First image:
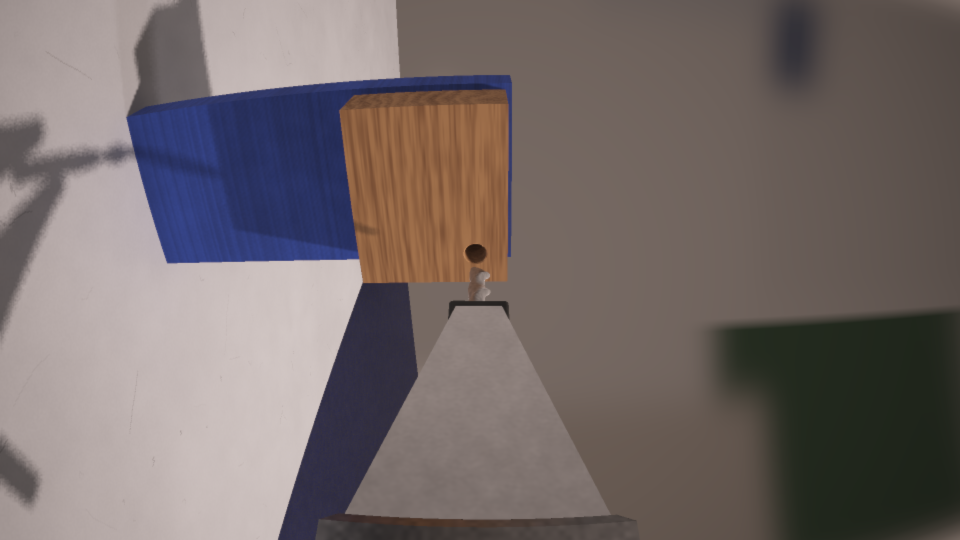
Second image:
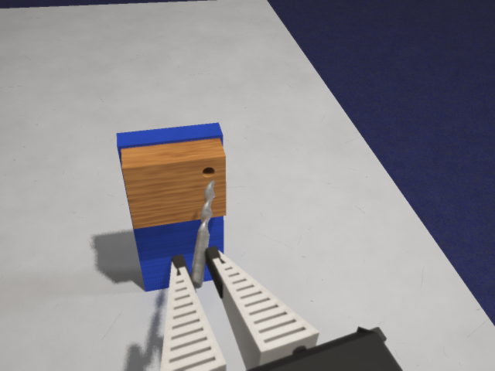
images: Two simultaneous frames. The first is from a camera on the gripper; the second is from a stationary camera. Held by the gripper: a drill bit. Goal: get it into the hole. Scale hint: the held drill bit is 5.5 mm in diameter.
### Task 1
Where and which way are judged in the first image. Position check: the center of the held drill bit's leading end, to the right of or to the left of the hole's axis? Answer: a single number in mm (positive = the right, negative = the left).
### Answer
1.3
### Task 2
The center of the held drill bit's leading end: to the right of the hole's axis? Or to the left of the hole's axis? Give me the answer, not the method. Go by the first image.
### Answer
Right
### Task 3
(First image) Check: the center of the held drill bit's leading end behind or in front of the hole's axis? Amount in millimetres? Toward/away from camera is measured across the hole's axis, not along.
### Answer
0.5 mm in front
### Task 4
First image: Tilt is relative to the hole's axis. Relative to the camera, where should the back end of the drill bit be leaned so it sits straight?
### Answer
Away from the camera
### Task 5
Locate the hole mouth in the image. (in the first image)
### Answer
[475, 253]
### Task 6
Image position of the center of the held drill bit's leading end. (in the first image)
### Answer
[479, 273]
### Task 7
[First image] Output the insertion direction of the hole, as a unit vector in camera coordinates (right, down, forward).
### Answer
[0.00, -0.53, 0.85]
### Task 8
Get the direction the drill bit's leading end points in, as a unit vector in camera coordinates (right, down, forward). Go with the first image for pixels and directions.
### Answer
[0.01, -0.28, 0.96]
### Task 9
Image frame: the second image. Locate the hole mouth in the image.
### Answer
[208, 172]
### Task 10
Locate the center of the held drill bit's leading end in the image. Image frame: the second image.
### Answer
[211, 183]
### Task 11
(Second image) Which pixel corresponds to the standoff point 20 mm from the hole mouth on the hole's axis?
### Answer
[215, 196]
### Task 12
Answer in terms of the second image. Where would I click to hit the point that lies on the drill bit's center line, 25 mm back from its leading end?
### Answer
[206, 217]
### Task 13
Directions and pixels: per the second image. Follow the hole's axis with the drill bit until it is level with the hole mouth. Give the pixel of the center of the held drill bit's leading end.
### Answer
[207, 170]
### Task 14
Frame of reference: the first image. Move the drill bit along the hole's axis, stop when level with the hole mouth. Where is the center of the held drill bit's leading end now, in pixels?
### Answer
[480, 252]
